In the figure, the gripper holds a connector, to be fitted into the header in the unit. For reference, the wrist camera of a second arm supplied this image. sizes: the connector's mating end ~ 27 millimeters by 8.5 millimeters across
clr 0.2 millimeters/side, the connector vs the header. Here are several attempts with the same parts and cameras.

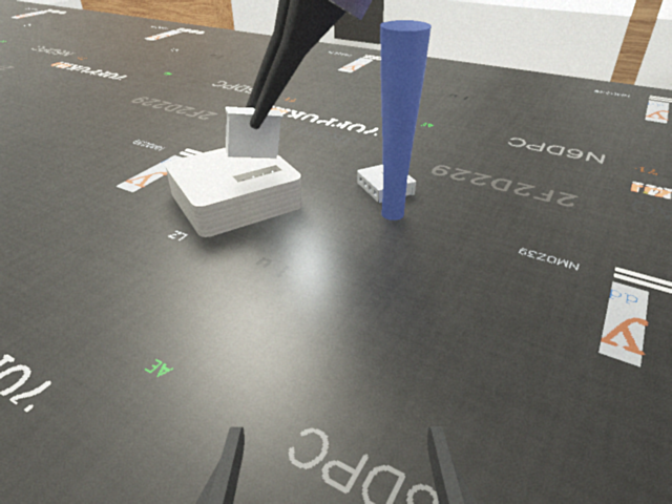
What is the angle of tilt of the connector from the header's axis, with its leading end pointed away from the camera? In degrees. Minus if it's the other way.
-3
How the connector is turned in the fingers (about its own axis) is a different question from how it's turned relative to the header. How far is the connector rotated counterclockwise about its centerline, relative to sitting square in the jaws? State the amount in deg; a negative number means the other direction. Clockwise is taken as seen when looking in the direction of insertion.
0
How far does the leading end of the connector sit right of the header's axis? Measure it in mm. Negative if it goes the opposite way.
-2.3

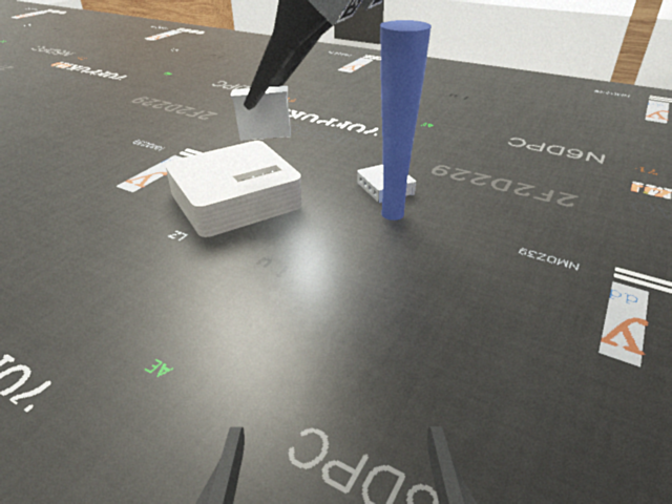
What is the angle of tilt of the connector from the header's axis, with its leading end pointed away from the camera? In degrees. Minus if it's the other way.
-2
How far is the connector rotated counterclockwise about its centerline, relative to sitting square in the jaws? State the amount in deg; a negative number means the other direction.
+30
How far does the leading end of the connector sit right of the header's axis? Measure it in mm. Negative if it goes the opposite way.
+6.8

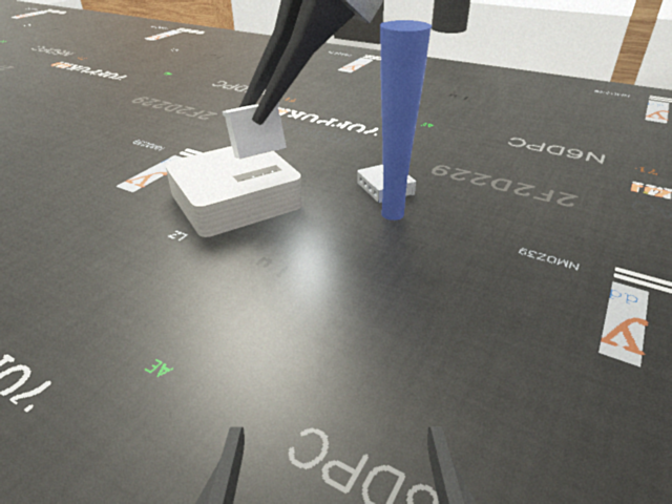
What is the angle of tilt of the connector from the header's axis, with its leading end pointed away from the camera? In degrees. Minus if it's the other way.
-15
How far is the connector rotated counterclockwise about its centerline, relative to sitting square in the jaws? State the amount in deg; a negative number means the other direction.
0
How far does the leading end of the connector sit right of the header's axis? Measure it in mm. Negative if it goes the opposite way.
+2.8

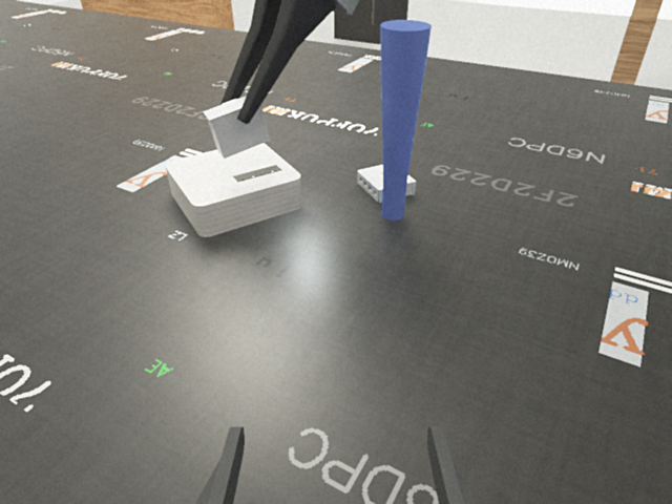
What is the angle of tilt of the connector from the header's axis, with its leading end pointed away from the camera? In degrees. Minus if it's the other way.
+10
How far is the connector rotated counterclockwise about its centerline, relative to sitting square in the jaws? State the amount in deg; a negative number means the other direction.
-10
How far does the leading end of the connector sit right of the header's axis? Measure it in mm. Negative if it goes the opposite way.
-5.5

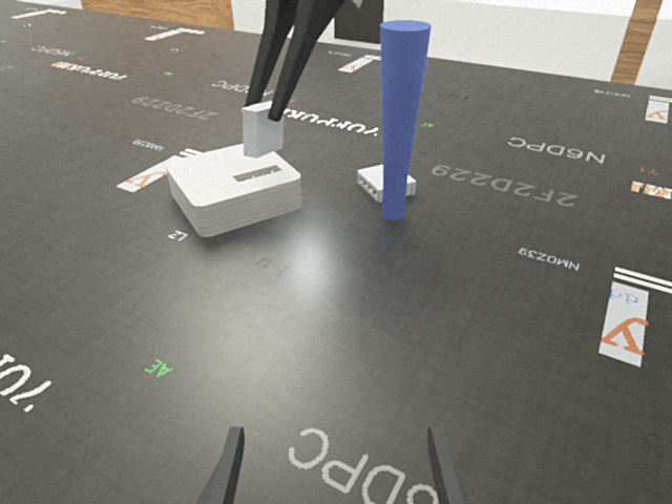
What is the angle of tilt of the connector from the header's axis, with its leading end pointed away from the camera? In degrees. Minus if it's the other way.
-9
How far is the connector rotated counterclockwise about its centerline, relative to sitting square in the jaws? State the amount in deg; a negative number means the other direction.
+13
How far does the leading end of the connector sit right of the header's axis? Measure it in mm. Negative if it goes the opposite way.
+4.5
